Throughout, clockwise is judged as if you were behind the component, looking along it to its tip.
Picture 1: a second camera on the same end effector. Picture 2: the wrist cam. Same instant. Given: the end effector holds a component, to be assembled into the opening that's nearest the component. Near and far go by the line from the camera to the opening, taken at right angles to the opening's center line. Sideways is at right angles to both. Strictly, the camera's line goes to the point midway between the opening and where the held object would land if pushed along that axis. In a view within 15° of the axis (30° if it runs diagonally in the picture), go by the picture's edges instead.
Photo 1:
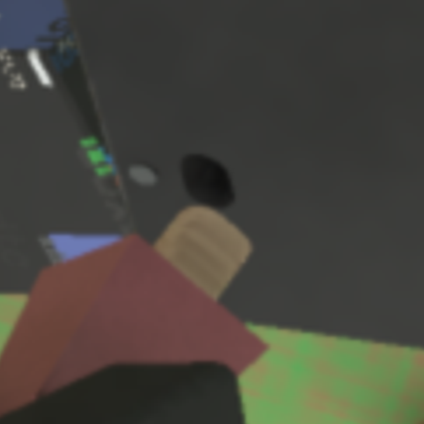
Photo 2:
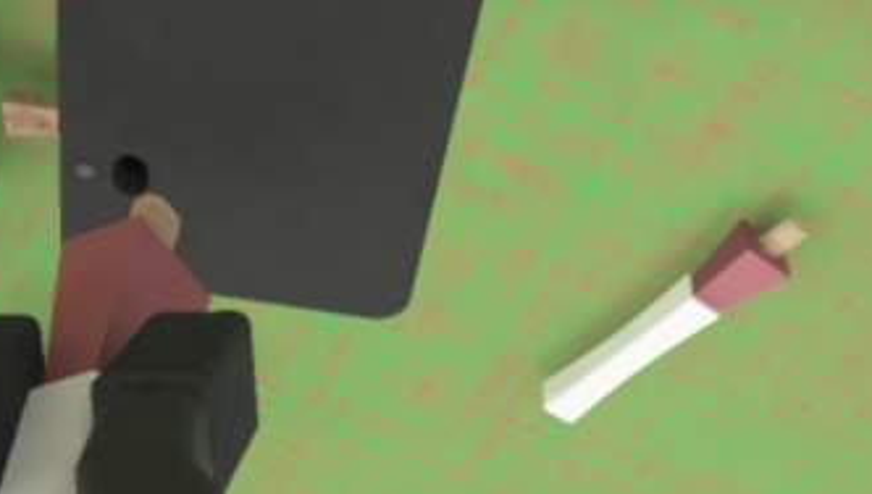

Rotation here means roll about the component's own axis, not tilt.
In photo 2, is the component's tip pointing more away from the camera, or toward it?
away
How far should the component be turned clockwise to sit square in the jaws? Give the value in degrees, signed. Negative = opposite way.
+22
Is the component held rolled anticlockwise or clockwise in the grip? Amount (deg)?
anticlockwise, 22°
